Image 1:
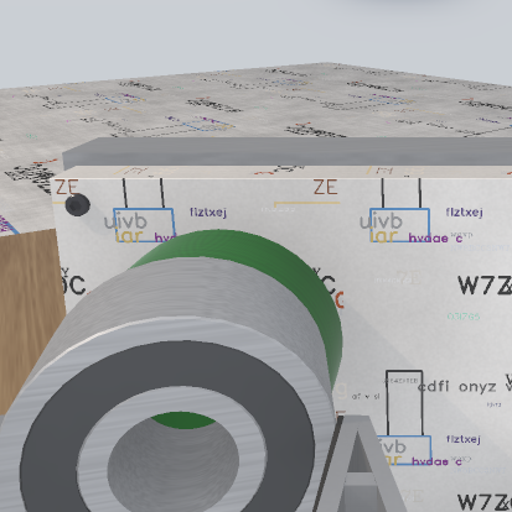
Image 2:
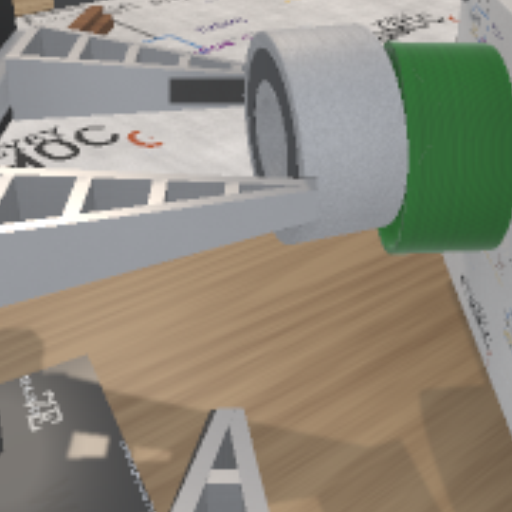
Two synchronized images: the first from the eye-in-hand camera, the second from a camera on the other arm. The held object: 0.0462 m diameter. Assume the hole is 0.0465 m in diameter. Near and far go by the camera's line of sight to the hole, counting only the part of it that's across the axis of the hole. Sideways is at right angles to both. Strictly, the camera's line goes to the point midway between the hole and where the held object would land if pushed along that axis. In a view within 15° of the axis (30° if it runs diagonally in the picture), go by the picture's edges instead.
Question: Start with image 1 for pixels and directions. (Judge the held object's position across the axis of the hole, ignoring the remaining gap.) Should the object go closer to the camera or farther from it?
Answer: Farther
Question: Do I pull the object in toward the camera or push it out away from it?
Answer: Push it out away from the camera, 8.6 mm.
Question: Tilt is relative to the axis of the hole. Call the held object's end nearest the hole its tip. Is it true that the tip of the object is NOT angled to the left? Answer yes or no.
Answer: no
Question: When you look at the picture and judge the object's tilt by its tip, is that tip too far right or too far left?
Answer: The tip is too far left.
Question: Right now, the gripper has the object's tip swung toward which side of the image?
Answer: Left
